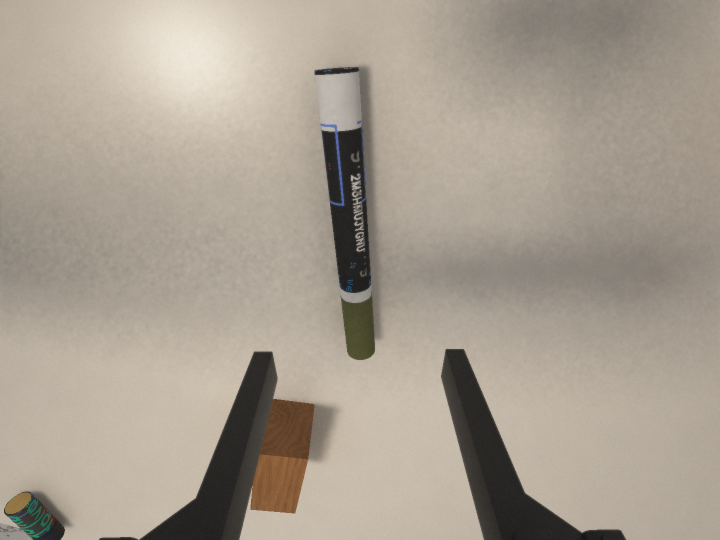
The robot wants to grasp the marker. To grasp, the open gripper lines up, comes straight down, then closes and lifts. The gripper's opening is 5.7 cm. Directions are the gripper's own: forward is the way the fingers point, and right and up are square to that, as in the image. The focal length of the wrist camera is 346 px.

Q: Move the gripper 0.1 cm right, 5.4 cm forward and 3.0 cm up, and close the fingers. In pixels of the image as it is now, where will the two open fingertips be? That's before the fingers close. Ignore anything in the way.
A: (292, 218) and (426, 217)

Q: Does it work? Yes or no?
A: No
